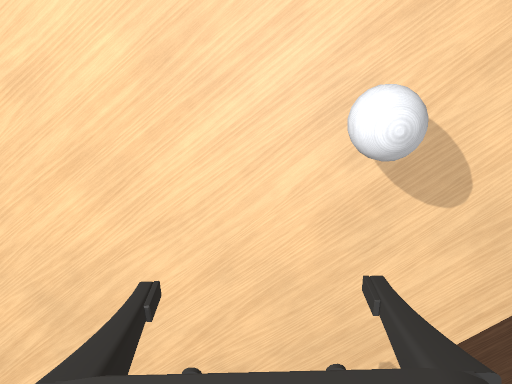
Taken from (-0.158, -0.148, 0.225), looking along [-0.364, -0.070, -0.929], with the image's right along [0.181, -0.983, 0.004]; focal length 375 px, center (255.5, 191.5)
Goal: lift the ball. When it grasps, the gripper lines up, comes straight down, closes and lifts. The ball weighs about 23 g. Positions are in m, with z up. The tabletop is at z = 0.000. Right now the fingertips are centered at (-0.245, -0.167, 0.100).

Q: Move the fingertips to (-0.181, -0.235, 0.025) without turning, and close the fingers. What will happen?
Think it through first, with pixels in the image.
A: Open fingertips: (330, 122) and (480, 117)
Their height above the table: 0.025 m
Way in: clear.
The fingers overlap it by 0.017 m from their tips.
Width at the pads: 0.040 m
Once gripped, the pads press on it about 10° from head-on.
Weight: about 23 g
Center of mass: (386, 123), 0.002 m horizontally from the middle of where it's gripped
The pads can hold that.
Answer: It's held firmly, and lifts cleanly.
